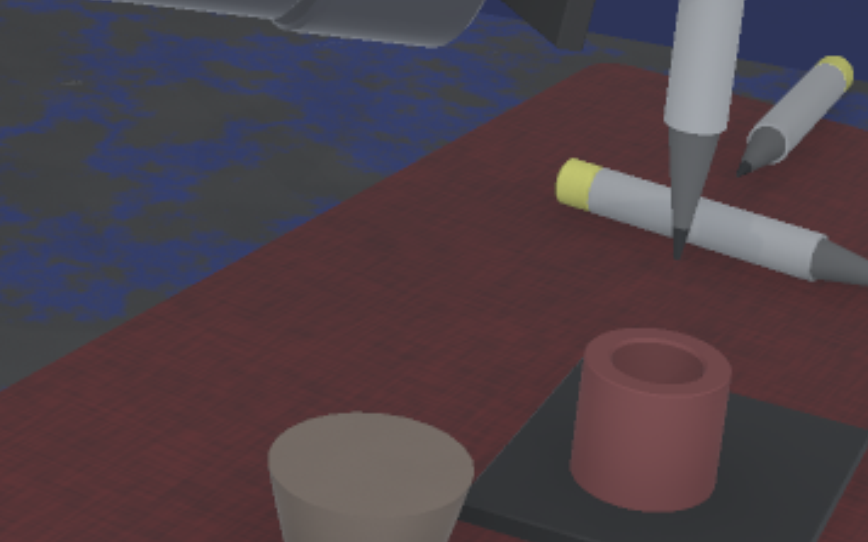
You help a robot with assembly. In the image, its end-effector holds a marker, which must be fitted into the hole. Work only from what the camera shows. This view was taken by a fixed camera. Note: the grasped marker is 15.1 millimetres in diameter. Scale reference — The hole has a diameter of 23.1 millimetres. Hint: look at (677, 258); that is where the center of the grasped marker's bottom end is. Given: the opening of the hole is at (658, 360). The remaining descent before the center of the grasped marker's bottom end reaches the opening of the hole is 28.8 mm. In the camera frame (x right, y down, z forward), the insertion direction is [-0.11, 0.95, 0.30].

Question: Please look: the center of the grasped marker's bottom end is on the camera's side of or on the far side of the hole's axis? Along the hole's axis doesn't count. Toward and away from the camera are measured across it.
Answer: Camera's side
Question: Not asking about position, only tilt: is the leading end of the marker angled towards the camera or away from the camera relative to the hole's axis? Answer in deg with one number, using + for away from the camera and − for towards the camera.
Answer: 0
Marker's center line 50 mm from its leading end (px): (703, 64)
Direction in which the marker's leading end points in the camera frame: [-0.11, 0.95, 0.29]
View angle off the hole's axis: 64°
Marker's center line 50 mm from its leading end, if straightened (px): (703, 64)
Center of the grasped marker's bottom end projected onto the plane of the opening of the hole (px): (662, 365)
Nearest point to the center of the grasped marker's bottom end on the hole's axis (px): (672, 253)
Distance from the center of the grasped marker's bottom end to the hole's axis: 2.8 mm
